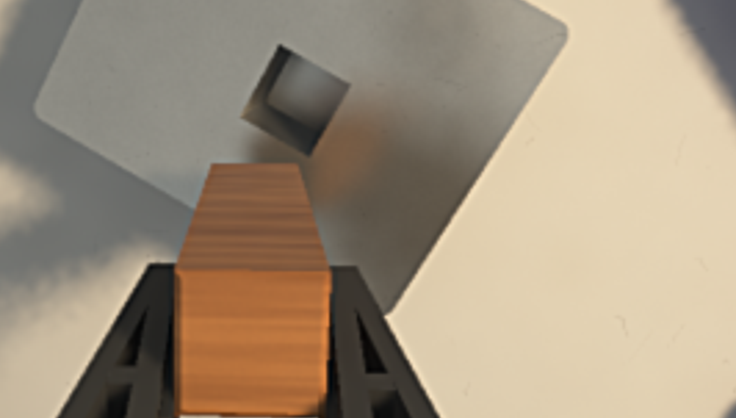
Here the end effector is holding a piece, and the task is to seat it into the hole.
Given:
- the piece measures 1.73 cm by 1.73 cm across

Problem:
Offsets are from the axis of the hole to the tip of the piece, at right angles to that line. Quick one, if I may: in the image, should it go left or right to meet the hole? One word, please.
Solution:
right
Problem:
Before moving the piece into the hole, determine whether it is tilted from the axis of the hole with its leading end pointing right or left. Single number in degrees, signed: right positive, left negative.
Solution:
-9
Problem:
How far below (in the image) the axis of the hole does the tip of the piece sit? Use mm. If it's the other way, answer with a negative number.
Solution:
19.4
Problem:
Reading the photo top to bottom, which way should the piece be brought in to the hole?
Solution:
Toward the top
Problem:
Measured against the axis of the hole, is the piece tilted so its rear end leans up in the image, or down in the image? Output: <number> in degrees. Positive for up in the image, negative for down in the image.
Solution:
1
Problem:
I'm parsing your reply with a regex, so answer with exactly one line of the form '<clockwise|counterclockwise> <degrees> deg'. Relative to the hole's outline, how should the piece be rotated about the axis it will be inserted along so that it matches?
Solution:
clockwise 28 deg
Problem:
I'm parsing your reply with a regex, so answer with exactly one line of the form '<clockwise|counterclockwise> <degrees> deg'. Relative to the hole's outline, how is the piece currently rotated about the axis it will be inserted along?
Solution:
counterclockwise 28 deg
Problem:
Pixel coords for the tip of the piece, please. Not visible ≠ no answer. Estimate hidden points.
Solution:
(253, 205)
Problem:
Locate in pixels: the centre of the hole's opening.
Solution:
(294, 101)
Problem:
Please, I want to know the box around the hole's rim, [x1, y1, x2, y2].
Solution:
[239, 43, 351, 157]
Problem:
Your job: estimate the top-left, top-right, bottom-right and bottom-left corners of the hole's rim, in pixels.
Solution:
(279, 43), (351, 84), (309, 157), (239, 117)
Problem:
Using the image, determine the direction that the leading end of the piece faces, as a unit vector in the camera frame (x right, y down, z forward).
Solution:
[0.08, -0.27, 0.96]
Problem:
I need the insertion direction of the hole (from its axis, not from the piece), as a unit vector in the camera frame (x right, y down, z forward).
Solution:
[0.22, -0.28, 0.93]
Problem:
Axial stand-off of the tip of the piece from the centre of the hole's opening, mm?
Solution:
Unclear when looking along the axis: roughly 8 to 33 mm. A side view would settle it.
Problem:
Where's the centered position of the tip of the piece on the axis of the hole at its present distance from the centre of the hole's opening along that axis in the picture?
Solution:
(282, 109)
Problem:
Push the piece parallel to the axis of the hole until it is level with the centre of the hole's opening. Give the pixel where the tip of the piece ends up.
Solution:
(267, 189)
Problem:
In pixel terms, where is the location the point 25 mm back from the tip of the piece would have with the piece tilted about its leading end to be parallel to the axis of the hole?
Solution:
(232, 229)
